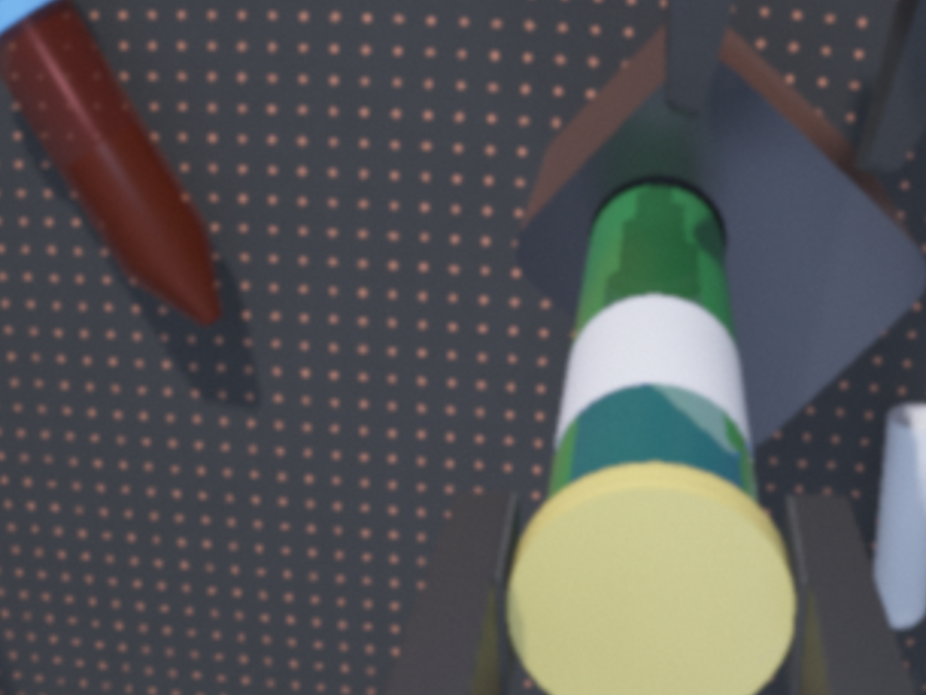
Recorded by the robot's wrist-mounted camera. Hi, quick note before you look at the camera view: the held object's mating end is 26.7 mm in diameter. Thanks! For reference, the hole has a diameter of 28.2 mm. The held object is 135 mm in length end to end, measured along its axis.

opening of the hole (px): (658, 241)
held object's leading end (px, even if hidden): (656, 248)
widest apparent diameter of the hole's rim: 138 px
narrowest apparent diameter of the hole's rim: 130 px
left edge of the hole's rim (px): (588, 241)
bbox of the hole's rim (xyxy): [589, 175, 726, 306]
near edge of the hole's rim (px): (658, 175)
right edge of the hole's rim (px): (727, 242)
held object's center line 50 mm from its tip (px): (655, 338)
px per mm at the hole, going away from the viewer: 4.7
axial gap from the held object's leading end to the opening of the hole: 3.4 mm
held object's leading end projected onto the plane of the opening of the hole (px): (656, 243)
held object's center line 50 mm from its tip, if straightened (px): (655, 338)
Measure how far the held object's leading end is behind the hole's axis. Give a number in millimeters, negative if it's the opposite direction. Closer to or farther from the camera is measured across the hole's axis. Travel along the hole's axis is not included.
0.4
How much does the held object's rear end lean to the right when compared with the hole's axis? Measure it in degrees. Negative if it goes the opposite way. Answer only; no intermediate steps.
-0.1
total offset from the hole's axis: 0.5 mm
